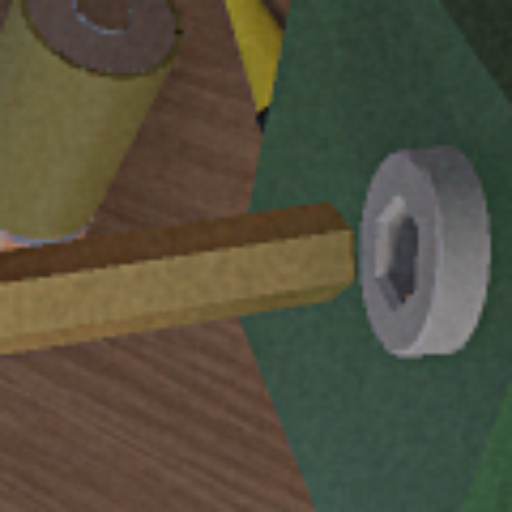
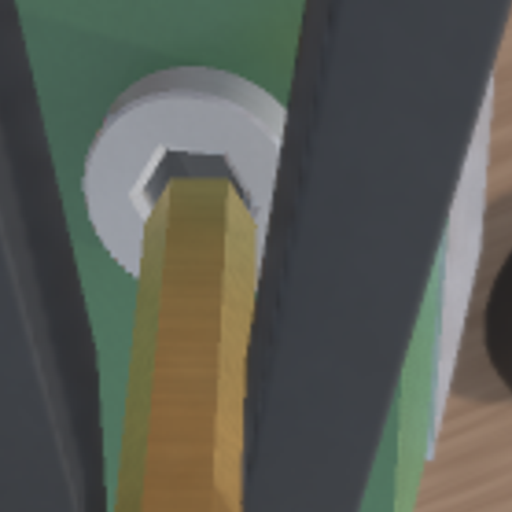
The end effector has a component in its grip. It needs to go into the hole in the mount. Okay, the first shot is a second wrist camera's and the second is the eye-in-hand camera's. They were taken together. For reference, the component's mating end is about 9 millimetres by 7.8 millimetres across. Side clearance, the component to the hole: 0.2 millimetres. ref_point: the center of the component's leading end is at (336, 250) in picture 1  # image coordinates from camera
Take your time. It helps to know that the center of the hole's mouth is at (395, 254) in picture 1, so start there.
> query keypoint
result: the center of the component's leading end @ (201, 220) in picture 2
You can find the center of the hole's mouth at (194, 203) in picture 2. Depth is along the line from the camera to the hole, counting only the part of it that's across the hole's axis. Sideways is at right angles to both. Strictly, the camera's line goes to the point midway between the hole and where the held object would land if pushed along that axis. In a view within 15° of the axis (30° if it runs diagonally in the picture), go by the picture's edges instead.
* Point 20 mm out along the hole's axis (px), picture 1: (187, 264)
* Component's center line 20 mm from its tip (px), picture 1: (132, 282)
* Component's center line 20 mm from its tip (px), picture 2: (191, 356)
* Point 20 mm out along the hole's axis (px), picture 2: (140, 330)
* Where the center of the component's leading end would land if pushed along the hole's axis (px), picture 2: (218, 179)
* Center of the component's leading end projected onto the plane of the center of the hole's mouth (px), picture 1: (409, 246)
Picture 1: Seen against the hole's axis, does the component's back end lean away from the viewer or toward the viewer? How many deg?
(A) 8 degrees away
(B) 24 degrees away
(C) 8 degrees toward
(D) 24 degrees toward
C
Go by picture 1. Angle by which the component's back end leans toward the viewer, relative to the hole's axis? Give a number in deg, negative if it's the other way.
8
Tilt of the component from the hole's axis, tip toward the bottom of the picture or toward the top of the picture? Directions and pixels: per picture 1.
Up
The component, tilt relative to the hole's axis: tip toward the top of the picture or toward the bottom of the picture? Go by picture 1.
Up
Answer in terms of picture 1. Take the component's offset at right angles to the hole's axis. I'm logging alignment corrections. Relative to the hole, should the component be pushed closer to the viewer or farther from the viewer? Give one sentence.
It should be pushed farther from the viewer.
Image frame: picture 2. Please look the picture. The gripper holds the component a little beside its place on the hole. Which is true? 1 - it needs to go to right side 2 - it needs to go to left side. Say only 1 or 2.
2
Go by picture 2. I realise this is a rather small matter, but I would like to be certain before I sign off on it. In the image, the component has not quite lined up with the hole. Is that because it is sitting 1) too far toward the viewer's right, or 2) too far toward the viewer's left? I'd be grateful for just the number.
1
